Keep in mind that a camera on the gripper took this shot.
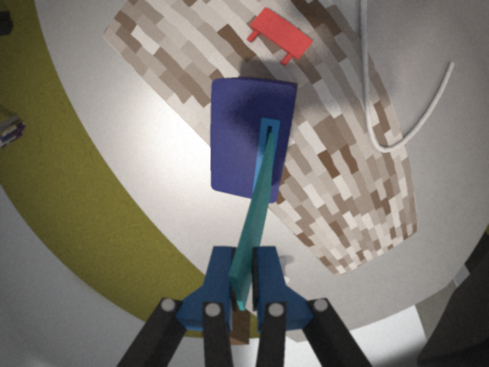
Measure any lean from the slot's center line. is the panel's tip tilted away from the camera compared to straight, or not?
no
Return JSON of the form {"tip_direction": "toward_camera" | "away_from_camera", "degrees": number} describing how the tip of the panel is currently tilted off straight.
{"tip_direction": "toward_camera", "degrees": 10}
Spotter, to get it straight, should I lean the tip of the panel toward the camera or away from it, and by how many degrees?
Away from the camera, 10°
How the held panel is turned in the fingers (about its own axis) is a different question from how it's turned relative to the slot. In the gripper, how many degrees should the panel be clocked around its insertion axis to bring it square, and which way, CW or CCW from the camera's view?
2° CW
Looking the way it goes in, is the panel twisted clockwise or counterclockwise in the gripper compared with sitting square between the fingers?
It's twisted counterclockwise in the gripper.
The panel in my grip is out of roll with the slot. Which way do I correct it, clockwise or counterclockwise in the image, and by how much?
Clockwise, by 5°.
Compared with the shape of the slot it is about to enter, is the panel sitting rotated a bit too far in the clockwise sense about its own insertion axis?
No
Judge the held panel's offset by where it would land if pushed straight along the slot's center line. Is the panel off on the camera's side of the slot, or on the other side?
the camera's side
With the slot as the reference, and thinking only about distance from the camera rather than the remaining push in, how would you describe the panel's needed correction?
Further from the camera
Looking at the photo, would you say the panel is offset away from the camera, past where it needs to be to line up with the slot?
No
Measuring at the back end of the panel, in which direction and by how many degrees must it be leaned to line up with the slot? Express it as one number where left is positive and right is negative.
+4°
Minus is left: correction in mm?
-5 mm
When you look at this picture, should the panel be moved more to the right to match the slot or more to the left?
left
